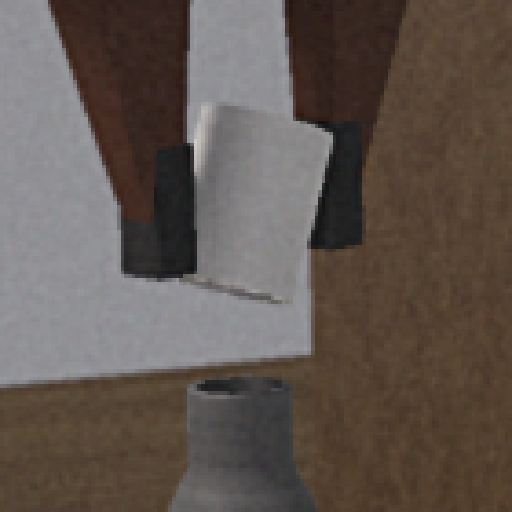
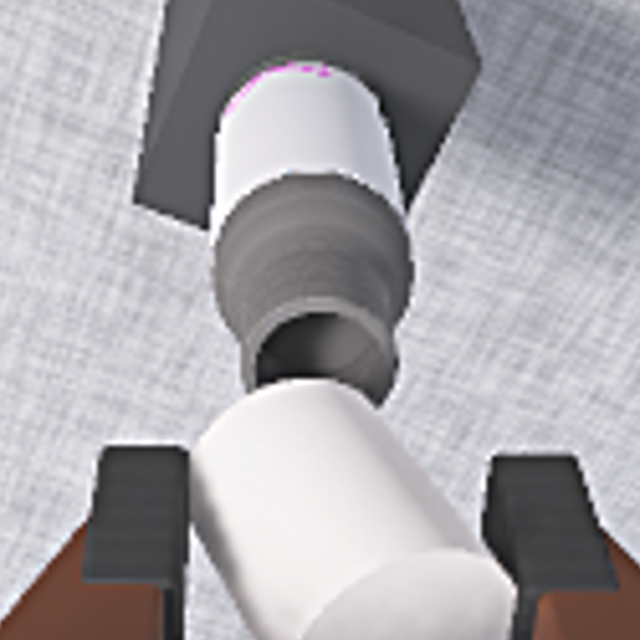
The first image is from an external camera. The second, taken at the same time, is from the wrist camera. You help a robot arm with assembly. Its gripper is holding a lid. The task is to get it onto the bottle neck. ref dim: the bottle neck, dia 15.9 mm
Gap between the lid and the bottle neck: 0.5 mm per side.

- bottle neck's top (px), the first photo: (238, 385)
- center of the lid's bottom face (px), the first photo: (227, 290)
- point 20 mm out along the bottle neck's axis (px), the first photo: (234, 253)
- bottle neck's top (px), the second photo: (319, 369)
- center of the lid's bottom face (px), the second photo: (285, 471)
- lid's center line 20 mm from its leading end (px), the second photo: (374, 606)
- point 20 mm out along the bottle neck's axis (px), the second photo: (327, 485)
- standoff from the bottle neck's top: 15.2 mm
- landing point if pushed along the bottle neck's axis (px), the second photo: (283, 385)
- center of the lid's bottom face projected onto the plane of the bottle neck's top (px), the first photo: (230, 390)

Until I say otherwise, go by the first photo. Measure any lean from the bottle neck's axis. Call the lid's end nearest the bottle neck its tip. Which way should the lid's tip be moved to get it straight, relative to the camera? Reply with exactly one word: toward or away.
away

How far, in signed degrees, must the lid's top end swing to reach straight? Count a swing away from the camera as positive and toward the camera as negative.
-13.6°

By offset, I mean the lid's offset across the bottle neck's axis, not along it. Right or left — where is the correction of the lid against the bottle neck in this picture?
Right

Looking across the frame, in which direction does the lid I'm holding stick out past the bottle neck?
To the left.

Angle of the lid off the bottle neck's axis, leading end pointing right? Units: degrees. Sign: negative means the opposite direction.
-15.1

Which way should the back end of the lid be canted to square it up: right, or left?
It should be canted left.

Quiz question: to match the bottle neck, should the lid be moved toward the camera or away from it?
Away from it

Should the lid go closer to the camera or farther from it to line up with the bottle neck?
Farther

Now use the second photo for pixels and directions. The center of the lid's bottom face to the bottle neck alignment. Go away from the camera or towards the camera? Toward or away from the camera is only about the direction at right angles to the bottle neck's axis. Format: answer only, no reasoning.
towards

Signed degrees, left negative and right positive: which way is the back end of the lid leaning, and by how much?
+20.1°

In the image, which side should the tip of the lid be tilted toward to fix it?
Right
